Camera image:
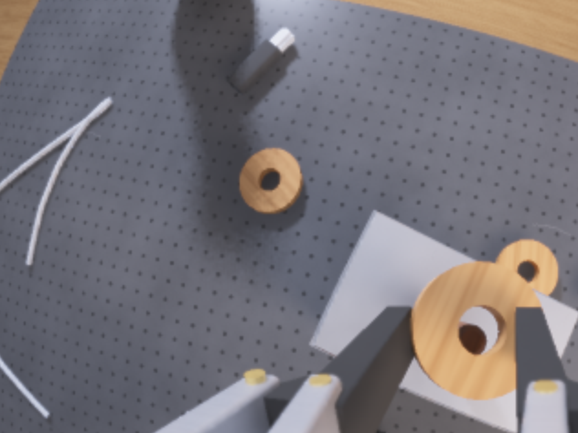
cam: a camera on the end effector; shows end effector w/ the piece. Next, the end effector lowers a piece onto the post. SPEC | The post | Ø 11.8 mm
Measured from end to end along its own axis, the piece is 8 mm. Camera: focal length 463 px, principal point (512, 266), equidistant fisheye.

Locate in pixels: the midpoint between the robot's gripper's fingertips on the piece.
(463, 332)
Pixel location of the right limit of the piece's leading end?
(535, 329)
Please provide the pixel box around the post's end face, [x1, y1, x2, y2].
[459, 330, 482, 353]
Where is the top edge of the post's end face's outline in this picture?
(471, 330)
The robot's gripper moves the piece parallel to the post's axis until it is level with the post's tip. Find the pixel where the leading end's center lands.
(472, 329)
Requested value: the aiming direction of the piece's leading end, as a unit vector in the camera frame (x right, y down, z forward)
[-0.36, 0.13, 0.92]
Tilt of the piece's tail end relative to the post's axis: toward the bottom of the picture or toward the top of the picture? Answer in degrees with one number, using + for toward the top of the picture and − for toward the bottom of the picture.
3
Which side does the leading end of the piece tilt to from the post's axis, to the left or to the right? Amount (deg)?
left, 5°
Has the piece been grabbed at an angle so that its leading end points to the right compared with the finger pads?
no
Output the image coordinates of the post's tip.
(471, 341)
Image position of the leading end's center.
(474, 330)
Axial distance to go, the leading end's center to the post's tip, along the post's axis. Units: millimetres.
Can't tell exactly from nearly end-on: probably 0 to 13 mm. A side view would settle it.
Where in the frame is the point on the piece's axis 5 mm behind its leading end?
(479, 330)
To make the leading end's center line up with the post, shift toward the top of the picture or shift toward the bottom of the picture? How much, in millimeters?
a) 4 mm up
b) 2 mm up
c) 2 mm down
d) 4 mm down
d
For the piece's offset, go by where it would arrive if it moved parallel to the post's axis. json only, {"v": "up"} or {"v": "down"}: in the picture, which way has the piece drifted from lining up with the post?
{"v": "up"}
